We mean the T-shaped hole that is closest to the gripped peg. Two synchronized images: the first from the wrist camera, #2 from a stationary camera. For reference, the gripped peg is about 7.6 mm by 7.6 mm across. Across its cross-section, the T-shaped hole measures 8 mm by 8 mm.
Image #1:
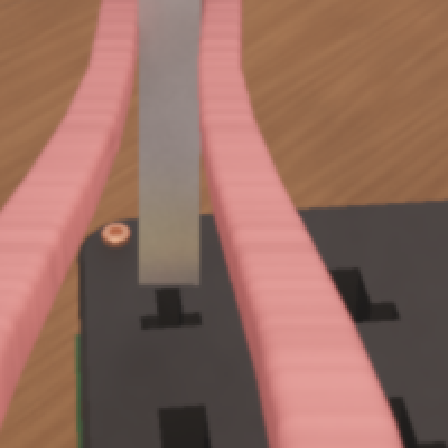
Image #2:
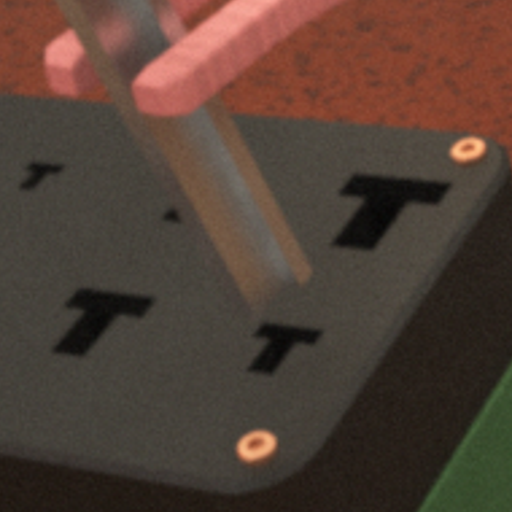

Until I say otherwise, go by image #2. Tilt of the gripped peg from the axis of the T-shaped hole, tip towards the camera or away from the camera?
Away
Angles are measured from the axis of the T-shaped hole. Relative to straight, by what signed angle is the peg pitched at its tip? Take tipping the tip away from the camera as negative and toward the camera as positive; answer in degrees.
-8°
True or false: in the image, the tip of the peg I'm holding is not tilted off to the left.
True
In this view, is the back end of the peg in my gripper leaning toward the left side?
Yes
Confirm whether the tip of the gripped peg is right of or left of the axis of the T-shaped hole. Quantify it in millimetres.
Right, 0.9 mm
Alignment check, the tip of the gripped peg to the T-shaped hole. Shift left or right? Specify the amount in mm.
Left, 0.9 mm
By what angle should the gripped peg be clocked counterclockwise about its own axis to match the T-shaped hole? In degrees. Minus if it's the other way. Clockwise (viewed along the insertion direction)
7
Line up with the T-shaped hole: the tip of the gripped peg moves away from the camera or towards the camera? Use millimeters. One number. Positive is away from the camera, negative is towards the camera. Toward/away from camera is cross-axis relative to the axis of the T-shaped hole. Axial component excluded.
-1.0
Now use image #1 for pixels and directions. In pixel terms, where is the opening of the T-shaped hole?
(169,307)
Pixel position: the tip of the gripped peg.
(170,270)
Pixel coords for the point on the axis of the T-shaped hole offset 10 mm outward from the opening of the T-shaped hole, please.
(170,245)
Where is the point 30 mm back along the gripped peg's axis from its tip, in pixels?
(170,49)
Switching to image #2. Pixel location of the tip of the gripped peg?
(265,291)
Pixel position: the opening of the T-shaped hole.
(276,349)
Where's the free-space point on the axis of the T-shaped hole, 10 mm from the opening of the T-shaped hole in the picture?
(251,276)
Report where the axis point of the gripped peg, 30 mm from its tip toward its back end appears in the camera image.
(155,91)
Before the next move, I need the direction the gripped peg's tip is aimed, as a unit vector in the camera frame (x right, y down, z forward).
[0.31, 0.63, 0.71]
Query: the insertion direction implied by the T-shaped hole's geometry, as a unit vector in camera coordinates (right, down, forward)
[0.22, 0.76, 0.61]
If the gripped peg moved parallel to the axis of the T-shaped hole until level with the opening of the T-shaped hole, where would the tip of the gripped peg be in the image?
(282,341)
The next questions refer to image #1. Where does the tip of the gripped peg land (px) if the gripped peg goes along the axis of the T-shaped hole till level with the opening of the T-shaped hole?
(169,313)
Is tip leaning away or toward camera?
toward
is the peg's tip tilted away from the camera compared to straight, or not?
no
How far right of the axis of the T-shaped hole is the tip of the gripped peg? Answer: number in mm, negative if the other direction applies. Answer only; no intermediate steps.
0.1
